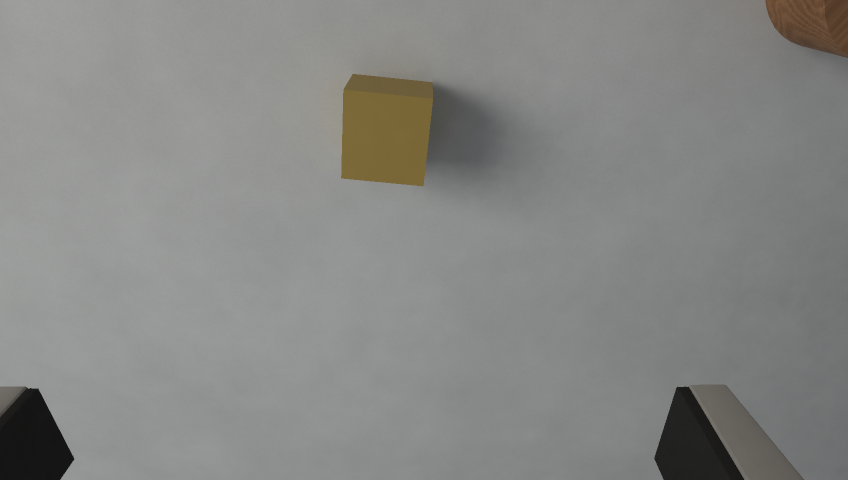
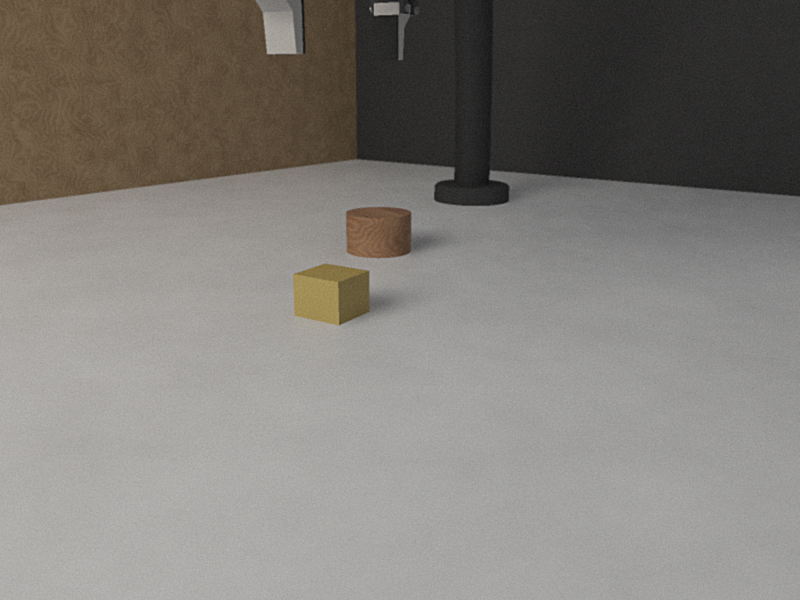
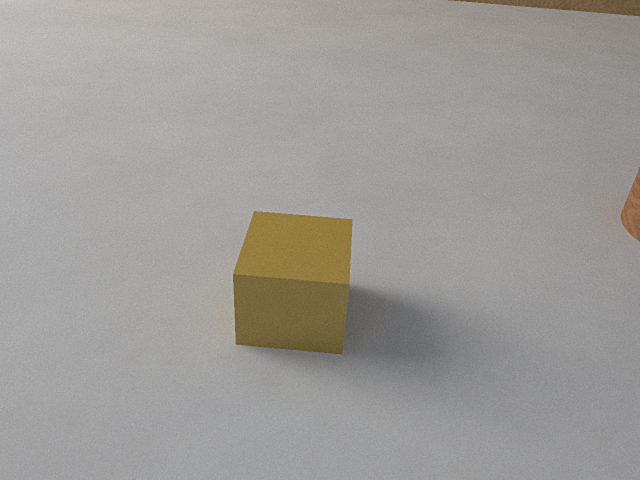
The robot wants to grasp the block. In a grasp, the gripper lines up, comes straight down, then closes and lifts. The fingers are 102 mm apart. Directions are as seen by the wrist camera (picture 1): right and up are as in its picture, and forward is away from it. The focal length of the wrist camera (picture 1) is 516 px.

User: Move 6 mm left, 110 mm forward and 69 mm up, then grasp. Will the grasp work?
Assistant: Yes

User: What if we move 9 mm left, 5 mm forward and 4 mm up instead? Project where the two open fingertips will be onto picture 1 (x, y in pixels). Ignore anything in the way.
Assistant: (30, 393) and (599, 392)

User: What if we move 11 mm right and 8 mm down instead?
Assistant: (125, 469) and (730, 468)

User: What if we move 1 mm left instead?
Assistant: (55, 422) and (659, 421)

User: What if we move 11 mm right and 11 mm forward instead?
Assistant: (158, 403) and (694, 402)

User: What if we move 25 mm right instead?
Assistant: (205, 423) and (811, 422)
